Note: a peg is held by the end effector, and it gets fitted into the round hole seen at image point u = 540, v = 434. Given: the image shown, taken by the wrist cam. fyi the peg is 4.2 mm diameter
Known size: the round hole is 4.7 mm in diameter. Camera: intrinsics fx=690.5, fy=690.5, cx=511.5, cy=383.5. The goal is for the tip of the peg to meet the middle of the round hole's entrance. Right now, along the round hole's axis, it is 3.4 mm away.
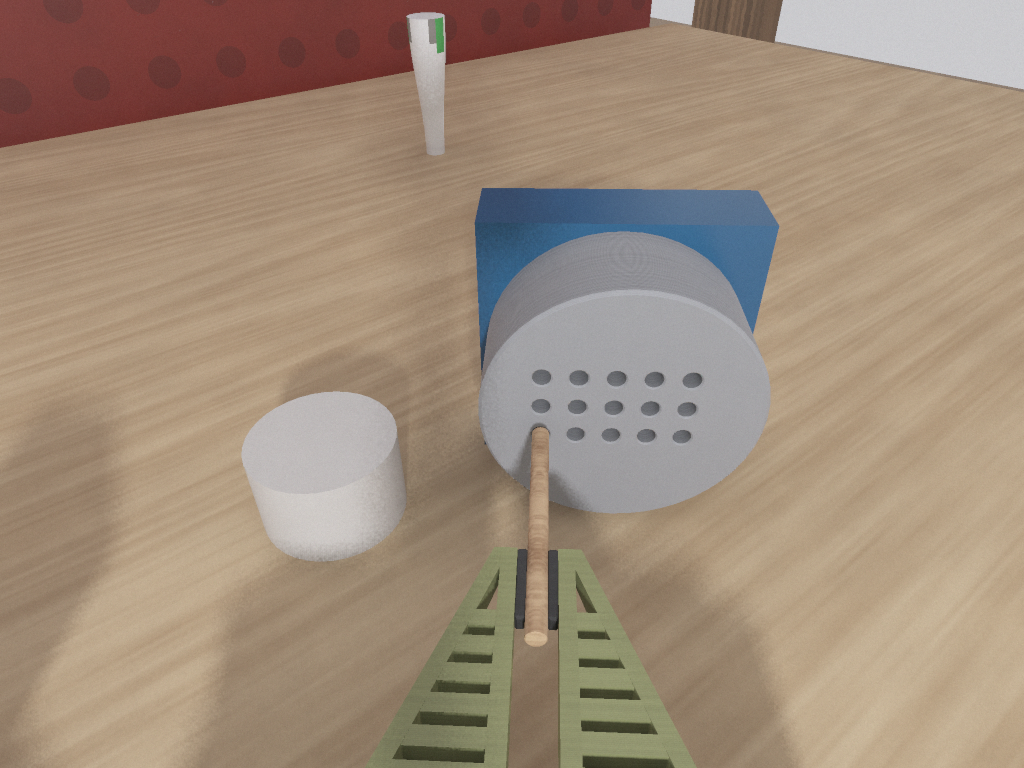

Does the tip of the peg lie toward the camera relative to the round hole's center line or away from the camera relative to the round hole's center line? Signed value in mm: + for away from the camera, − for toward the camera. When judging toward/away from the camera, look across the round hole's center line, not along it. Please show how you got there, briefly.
Tip at [540, 433], round hole at [540, 434]
Gap along the axis ≈ 3.4 mm
Pushed straight in, it lands at [540, 424]
Its miss has a component of 9.9 px toward the camera
Scale that way ≈ 2.93 px/mm
Offset = 9.9 / 2.93 = 3.4 mm
Answer: -3.4
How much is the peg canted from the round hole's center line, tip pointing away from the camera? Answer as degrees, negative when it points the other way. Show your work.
If it were straight, the peg would be seen about 42° from end-on
It's seen about 38° from end-on
Its rear end leans 42 - 38 = 4° toward the camera, so its tip points away from the camera
Answer: 4
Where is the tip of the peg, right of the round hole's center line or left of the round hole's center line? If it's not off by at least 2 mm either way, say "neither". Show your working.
Tip at [540, 433], round hole at [540, 434]
Gap along the axis ≈ 3.4 mm
Pushed straight in, it lands at [540, 424]
Its miss has a component of 0.1 px right
Scale that way ≈ 3.89 px/mm
Offset = 0.1 / 3.89 = 0.0 mm
Answer: neither
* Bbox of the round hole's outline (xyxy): [531, 427, 549, 441]
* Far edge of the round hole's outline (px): [540, 441]
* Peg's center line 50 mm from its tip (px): [536, 594]
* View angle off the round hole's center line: 42 degrees
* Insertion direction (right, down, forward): [0.05, -0.61, 0.79]
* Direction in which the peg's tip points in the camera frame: [0.05, -0.56, 0.83]
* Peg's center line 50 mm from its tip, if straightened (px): [536, 604]
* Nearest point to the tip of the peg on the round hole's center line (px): [540, 443]
